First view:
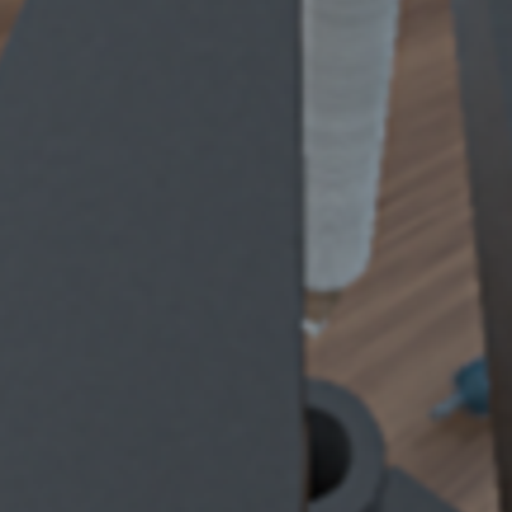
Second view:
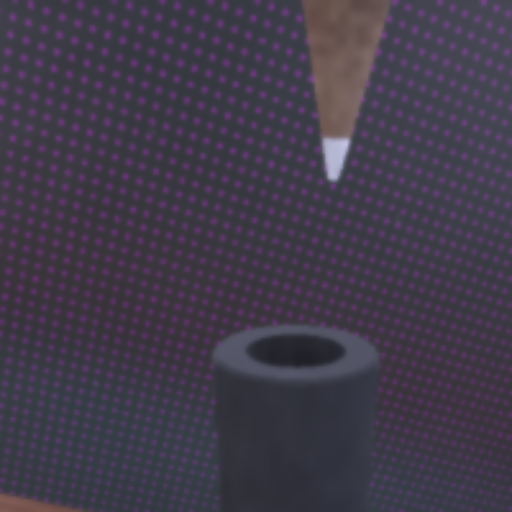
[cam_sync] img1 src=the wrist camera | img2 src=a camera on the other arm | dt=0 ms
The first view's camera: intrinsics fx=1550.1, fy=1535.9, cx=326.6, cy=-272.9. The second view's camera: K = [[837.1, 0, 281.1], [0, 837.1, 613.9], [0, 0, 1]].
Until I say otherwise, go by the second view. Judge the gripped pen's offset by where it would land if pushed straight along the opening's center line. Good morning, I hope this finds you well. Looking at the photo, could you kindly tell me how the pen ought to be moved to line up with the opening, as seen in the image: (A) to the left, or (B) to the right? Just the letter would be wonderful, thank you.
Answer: A

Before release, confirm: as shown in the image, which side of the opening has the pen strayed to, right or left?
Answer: Right

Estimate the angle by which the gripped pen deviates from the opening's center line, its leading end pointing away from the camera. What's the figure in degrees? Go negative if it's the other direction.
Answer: +1

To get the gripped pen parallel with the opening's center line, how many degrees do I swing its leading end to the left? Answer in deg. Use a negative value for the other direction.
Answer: -2

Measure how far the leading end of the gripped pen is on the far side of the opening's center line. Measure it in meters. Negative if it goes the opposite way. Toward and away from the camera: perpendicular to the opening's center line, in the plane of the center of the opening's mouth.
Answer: +0.0028

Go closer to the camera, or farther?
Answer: Closer.
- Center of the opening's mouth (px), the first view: (302, 453)
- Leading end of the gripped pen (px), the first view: (314, 332)
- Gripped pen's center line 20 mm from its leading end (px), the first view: (324, 210)
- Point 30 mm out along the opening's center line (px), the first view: (301, 285)
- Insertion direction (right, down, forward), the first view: [-0.01, 0.80, 0.60]
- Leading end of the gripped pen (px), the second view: (333, 179)
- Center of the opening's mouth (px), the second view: (295, 350)
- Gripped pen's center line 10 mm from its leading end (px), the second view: (342, 54)
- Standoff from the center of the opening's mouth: 0.0156 m
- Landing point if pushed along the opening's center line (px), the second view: (326, 341)
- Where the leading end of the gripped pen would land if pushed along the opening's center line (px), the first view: (314, 414)

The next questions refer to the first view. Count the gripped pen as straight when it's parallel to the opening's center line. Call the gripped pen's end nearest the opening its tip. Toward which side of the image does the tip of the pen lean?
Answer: Left

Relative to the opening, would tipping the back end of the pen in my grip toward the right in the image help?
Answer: No
